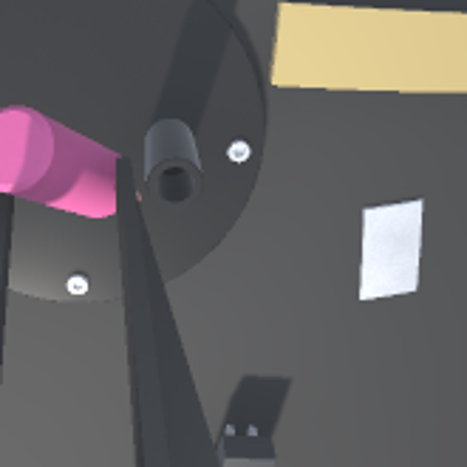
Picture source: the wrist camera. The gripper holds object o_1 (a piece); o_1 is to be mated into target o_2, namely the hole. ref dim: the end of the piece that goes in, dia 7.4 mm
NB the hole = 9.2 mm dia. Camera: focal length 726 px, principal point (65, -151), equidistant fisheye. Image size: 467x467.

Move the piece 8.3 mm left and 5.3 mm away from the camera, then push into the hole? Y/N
No. That move goes the wrong way. Swing the piece's rear end 17° right and 28° away from the camera, pivoting on its leading end. Shift the piece 8.3 mm right and 5.3 mm away from the camera. Then push it straight in.
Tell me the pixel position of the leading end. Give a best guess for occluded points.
(138, 197)
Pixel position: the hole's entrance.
(175, 184)
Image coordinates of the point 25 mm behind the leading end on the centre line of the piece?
(94, 181)
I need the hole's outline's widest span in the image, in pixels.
38 px
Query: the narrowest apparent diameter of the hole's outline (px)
35 px
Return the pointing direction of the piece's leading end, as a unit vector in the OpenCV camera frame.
[0.41, 0.53, 0.74]
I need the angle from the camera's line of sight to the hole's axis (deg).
19°
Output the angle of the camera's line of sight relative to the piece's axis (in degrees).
20°
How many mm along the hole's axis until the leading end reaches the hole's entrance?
22.5 mm
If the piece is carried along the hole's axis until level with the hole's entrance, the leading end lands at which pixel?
(139, 167)
